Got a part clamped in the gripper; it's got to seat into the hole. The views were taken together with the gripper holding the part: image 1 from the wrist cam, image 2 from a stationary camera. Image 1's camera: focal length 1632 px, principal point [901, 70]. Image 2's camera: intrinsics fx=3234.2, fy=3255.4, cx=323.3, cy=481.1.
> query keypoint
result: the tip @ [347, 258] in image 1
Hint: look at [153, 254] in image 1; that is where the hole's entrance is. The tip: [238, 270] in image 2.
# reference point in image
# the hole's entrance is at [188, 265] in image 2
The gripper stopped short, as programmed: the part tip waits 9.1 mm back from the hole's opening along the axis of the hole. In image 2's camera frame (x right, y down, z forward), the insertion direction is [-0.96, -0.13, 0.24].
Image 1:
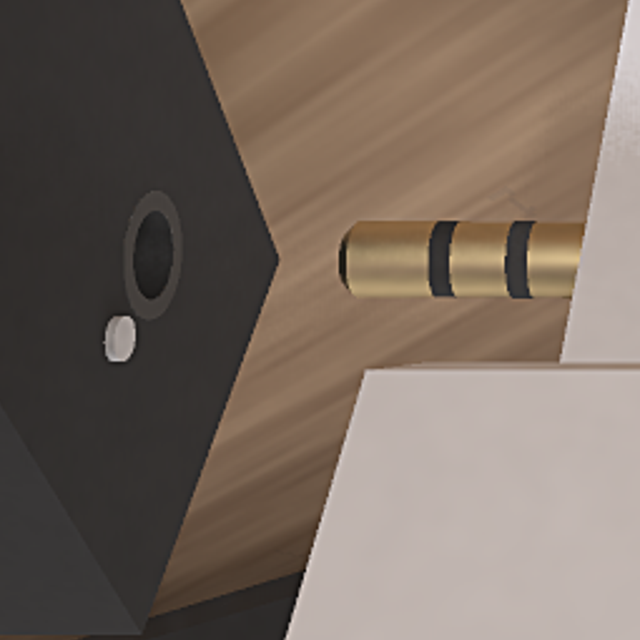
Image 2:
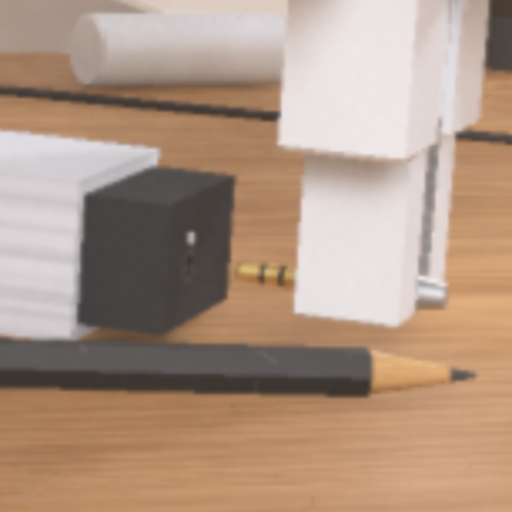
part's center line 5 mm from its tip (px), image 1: [455, 259]
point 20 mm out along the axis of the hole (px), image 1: [584, 255]
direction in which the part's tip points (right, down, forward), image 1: [-1.00, -0.01, 0.00]
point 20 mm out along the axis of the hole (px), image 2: [298, 279]
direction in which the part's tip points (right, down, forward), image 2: [-0.96, -0.14, 0.25]
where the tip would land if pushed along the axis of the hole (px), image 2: [188, 264]
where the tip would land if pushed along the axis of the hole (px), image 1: [151, 258]
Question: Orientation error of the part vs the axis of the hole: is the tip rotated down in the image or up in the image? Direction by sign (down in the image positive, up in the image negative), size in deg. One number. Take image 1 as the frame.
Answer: 0
